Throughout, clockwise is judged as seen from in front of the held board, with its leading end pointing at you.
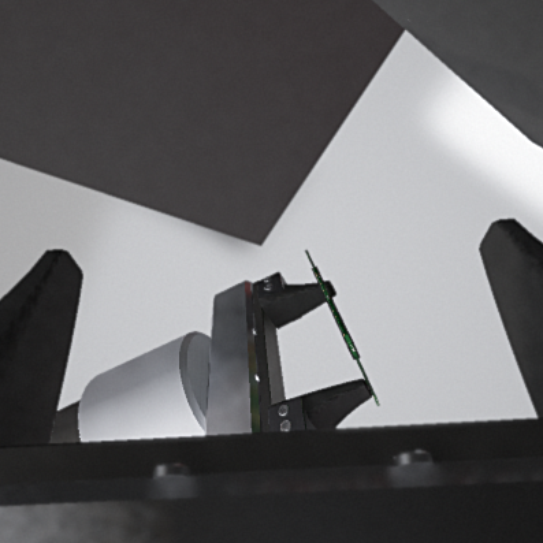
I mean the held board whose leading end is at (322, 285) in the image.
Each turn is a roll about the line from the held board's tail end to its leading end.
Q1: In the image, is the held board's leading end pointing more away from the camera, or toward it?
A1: toward
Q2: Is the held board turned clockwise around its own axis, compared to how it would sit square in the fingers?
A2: no
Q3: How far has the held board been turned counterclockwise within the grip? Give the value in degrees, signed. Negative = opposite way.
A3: +5.0
